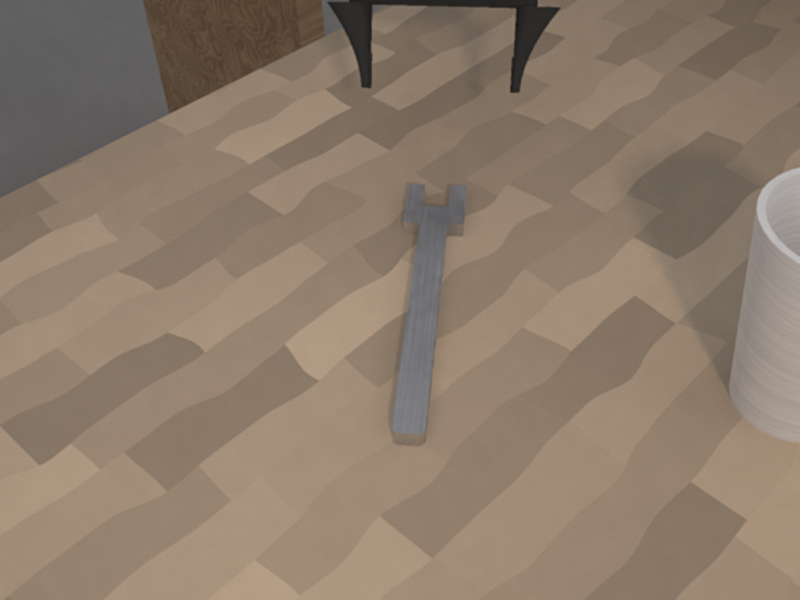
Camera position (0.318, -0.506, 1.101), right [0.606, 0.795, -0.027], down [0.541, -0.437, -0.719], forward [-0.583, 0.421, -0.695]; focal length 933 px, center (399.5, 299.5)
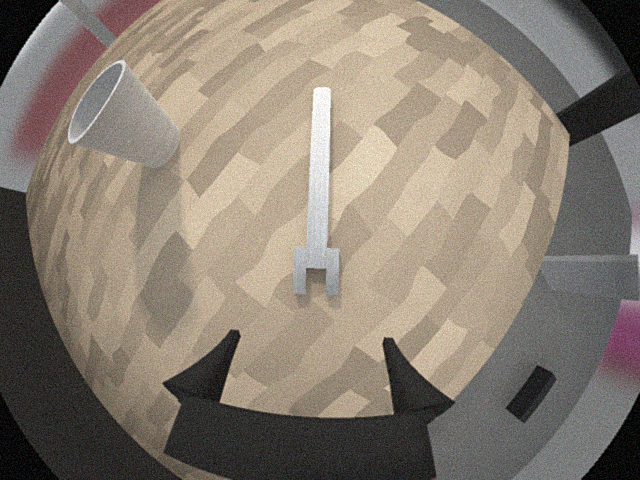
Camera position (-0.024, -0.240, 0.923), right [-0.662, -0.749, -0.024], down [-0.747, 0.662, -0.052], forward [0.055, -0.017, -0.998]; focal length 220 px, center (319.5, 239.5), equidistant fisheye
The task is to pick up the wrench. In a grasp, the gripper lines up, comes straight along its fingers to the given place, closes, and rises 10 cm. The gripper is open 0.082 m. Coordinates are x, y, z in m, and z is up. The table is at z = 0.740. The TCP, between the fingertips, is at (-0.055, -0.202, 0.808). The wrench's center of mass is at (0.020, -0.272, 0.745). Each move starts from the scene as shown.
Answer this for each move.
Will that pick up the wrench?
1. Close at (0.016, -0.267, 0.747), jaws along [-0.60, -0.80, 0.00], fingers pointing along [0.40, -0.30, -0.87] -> Yes
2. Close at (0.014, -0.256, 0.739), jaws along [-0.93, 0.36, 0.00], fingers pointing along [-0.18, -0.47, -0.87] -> No
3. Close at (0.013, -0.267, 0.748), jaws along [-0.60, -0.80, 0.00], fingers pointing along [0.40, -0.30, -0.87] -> Yes
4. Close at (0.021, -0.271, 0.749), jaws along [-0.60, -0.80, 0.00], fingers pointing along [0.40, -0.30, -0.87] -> Yes
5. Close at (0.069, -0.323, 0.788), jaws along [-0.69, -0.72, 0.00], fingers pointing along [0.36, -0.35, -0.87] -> No
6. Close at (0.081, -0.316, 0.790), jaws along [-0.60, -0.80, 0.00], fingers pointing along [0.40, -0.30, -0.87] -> No
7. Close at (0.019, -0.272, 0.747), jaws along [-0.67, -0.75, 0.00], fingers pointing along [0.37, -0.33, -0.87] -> Yes
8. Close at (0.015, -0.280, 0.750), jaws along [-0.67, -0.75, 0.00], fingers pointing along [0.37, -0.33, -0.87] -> Yes
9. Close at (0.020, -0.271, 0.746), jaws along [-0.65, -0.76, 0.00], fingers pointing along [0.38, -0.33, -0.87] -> Yes
